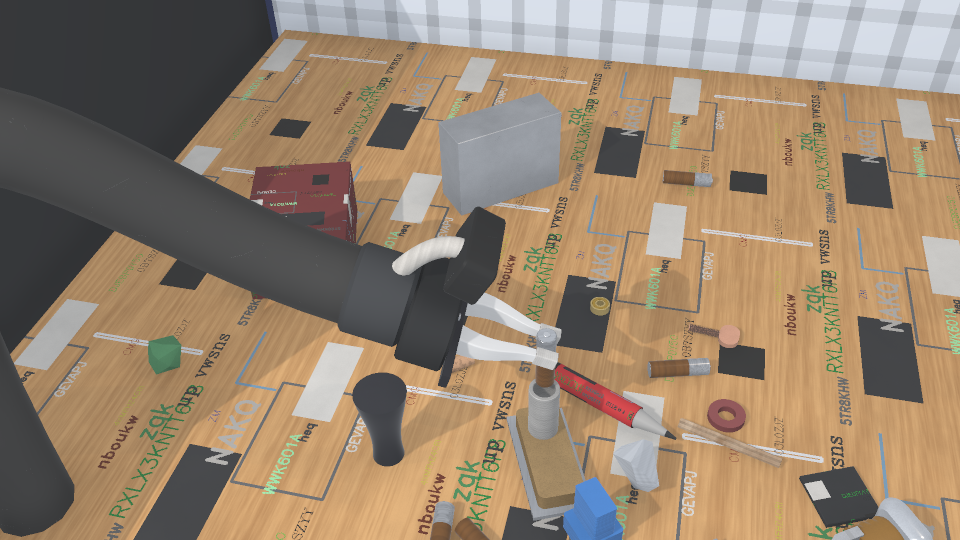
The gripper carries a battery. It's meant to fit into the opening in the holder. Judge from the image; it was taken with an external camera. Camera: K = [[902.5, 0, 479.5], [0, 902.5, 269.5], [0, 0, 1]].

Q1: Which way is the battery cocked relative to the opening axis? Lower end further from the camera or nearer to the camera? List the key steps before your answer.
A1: If it were straight, the battery would be seen about 41° from end-on
It's seen about 39° from end-on
Its tail end leans 41 - 39 = 2° nearer to the camera, so its lower end points further from the camera
Answer: further
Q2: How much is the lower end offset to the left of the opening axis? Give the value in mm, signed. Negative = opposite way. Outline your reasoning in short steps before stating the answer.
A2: Lower end at (544, 380), opening at (544, 388)
Gap along the axis ≈ 2.7 mm
Pushed straight in, it lands at (544, 382)
Its miss has a component of 0.2 px to the right
Scale that way ≈ 1.34 px/mm
Offset = 0.2 / 1.34 = 0.1 mm
Answer: -0.1
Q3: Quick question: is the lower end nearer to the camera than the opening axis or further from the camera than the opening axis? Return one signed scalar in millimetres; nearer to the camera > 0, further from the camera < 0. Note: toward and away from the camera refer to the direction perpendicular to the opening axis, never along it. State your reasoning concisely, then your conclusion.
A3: Lower end at (544, 380), opening at (544, 388)
Gap along the axis ≈ 2.7 mm
Pushed straight in, it lands at (544, 382)
Its miss has a component of 5.5 px further from the camera
Scale that way ≈ 1.02 px/mm
Offset = 5.5 / 1.02 = 5.4 mm
Answer: -5.4
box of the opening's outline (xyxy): [533, 379, 555, 397]
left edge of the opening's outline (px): (532, 387)
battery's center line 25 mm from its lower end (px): (545, 358)
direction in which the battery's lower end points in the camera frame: [0.03, 0.72, 0.69]
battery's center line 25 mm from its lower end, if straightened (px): (545, 357)
